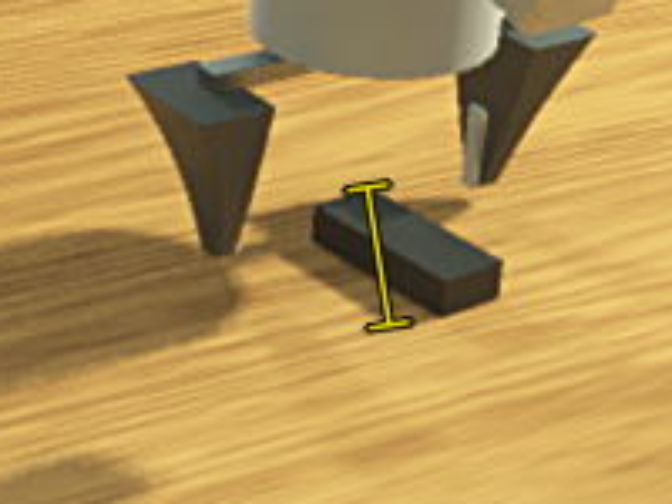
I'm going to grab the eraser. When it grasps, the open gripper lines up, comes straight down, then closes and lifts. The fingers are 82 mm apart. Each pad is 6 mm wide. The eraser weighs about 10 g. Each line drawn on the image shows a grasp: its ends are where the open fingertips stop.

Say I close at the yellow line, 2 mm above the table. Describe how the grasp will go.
It's held firmly, and lifts cleanly.
